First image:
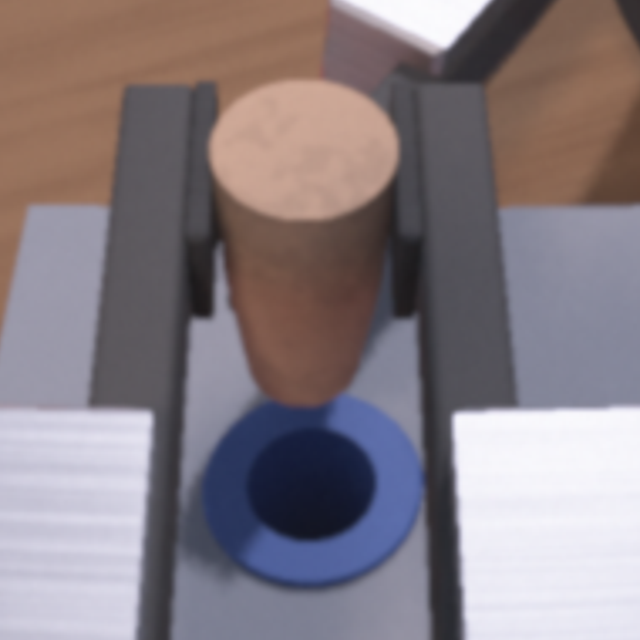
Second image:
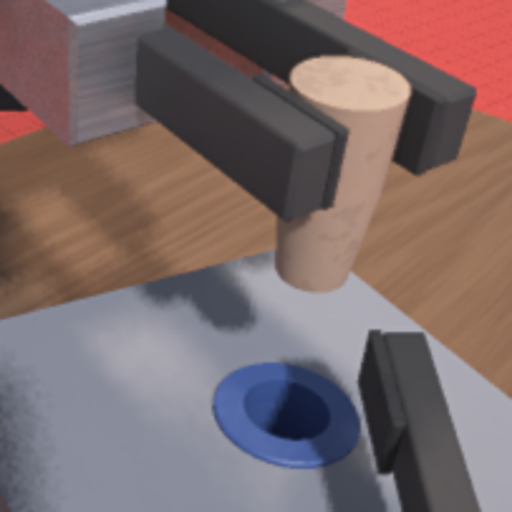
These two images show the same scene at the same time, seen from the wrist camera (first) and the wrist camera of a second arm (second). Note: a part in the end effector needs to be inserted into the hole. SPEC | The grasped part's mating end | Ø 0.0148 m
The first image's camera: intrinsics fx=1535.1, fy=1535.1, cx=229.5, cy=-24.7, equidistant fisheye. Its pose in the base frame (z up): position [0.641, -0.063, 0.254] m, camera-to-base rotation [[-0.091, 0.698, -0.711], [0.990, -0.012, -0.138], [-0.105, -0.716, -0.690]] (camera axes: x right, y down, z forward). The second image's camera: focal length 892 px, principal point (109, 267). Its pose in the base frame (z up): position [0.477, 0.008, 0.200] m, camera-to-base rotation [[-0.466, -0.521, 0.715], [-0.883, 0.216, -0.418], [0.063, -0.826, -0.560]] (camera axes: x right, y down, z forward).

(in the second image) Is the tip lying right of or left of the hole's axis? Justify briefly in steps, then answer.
Tip at (311, 269), hole at (286, 409)
Gap along the axis ≈ 28.9 mm
Pushed straight in, it lands at (279, 408)
Its miss has a component of 7.2 px left
Scale that way ≈ 5.92 px/mm
Offset = 7.2 / 5.92 = 1.2 mm
Answer: Left
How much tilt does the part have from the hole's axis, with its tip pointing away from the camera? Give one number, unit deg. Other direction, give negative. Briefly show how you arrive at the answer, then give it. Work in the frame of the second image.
If it were straight, the part would be seen about 58° from end-on
It's seen about 53° from end-on
Its top leans 58 - 53 = 5° toward the camera, so its tip points away from the camera
Answer: 5
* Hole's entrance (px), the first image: (311, 483)
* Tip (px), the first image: (303, 359)
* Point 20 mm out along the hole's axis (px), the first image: (299, 397)
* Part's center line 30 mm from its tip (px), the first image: (303, 160)
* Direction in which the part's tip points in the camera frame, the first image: [0.03, 0.75, 0.67]
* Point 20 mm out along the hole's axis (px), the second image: (308, 316)
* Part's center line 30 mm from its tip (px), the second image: (347, 93)
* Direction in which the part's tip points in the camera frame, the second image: [-0.02, 0.79, 0.62]
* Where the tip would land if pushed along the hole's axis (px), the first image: (320, 489)
